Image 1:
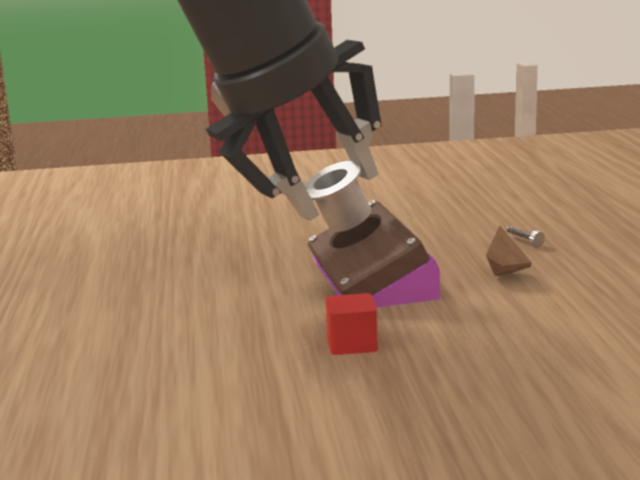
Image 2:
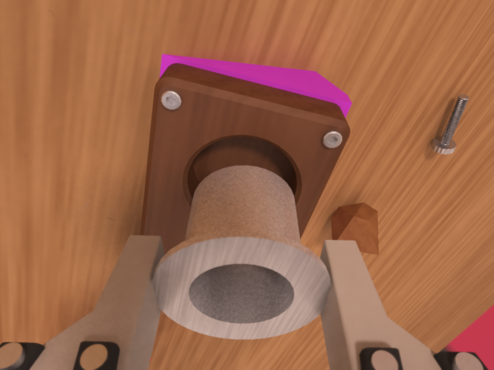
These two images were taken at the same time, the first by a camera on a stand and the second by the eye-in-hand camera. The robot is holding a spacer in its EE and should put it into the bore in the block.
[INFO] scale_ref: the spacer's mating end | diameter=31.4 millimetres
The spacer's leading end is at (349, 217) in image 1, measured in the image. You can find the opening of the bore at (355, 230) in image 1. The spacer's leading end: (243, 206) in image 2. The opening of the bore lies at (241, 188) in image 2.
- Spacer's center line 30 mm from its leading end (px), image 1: (331, 181)
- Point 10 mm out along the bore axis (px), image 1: (348, 218)
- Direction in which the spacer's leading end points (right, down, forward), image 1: [0.41, 0.80, 0.43]
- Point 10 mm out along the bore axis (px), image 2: (240, 207)
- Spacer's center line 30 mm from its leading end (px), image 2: (241, 291)
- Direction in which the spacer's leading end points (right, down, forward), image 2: [0.01, -0.64, 0.77]
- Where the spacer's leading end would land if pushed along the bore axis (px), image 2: (244, 187)
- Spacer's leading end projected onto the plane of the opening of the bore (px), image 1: (356, 229)
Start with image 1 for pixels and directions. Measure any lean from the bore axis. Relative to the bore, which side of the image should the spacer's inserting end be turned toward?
Right
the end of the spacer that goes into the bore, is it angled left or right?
left
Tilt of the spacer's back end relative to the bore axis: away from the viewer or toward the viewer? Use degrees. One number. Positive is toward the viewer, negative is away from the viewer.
+4
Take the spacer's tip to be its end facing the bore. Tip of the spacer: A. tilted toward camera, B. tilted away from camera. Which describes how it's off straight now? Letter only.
B
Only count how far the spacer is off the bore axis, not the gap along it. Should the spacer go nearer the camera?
Yes
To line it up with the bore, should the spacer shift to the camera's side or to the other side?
the camera's side
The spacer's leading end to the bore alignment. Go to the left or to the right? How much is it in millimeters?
Left, 0.8 mm
